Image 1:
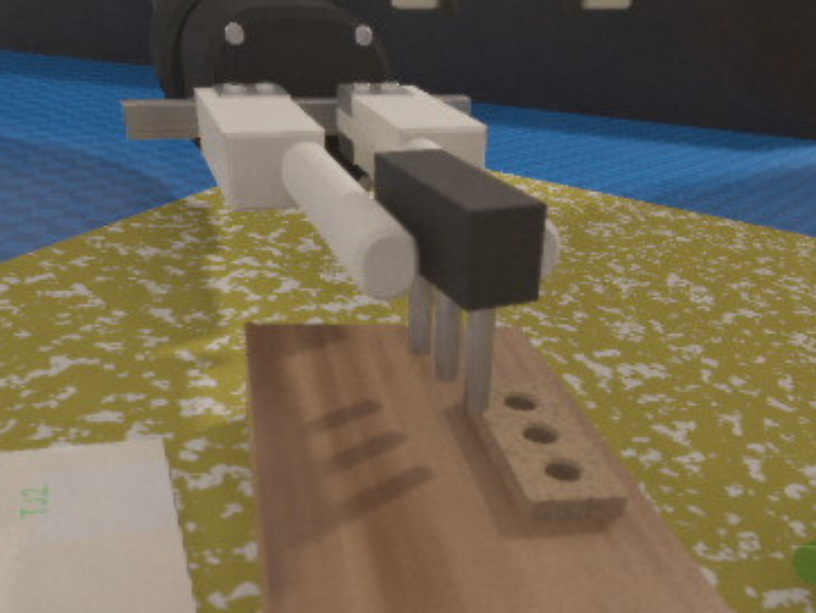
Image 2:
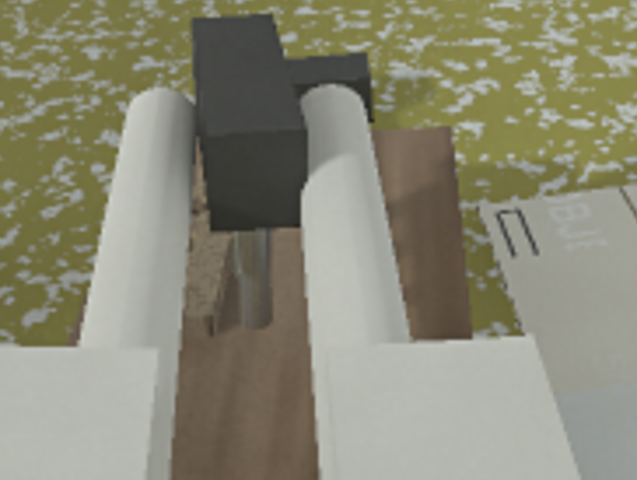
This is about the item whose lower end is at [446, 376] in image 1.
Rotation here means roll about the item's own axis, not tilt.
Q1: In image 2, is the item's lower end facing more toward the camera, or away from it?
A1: away

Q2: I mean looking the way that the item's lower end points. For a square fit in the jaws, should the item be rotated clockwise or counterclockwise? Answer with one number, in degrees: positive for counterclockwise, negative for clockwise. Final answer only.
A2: -6

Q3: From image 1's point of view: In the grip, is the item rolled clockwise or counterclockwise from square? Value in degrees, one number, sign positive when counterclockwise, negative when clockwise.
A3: 6
